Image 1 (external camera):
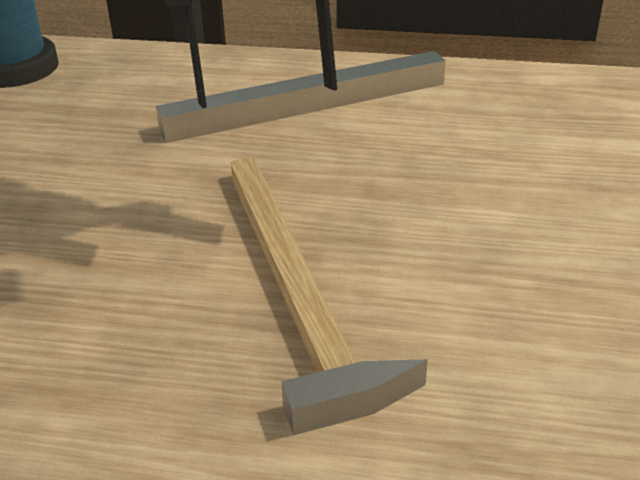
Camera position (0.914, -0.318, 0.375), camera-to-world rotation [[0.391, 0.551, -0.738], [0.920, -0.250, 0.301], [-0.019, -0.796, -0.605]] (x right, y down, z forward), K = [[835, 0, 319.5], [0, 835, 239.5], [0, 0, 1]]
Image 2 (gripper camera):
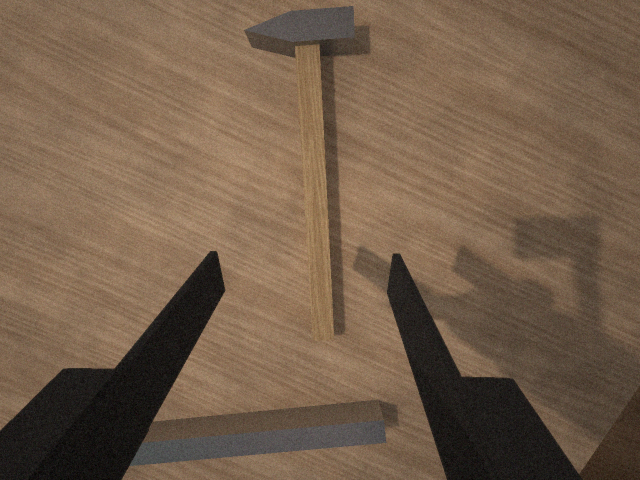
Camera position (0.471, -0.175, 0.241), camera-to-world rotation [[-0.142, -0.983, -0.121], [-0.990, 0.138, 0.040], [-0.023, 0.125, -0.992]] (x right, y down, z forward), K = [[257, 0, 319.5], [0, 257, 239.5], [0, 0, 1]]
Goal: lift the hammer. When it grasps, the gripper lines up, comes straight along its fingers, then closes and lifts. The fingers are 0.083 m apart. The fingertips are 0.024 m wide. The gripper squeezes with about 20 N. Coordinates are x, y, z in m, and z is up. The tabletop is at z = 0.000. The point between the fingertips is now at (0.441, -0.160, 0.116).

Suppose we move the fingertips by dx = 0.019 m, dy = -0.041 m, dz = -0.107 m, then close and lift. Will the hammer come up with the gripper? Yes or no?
No

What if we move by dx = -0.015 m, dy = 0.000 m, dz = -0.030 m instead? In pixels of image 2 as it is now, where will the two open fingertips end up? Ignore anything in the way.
(246, 282) and (379, 283)

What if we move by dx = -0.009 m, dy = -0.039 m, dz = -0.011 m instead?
(303, 273) and (459, 275)

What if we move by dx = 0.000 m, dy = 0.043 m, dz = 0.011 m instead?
(122, 288) and (299, 291)

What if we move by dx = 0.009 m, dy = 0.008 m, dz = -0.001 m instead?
(204, 255) and (371, 258)
